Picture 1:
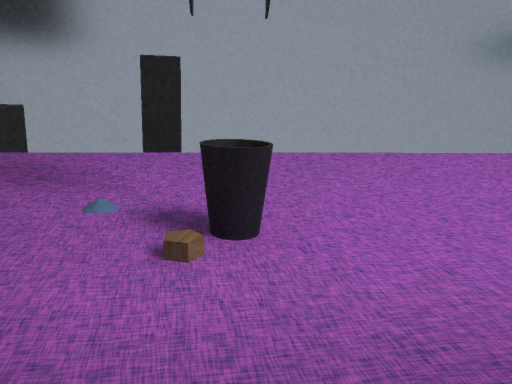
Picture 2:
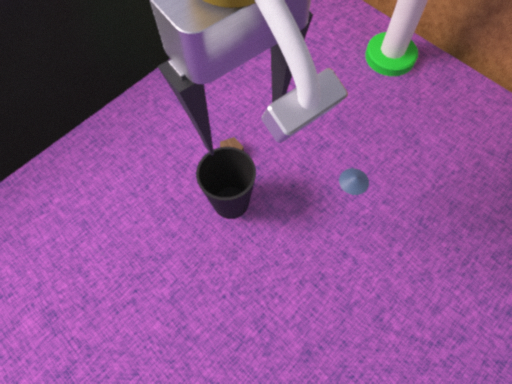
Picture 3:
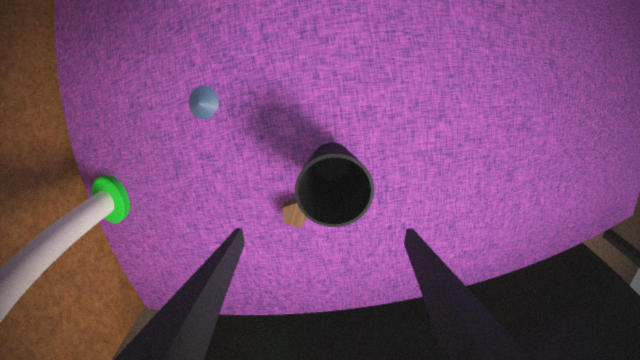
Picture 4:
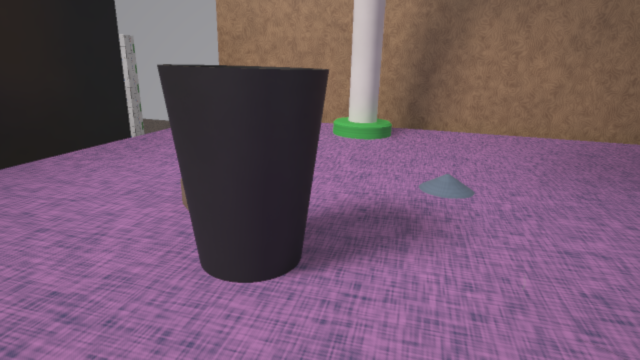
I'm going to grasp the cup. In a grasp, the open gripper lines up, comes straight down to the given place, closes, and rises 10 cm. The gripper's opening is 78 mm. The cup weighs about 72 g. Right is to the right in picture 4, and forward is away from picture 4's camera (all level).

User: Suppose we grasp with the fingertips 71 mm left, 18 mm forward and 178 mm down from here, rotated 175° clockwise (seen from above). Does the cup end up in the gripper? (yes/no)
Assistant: no
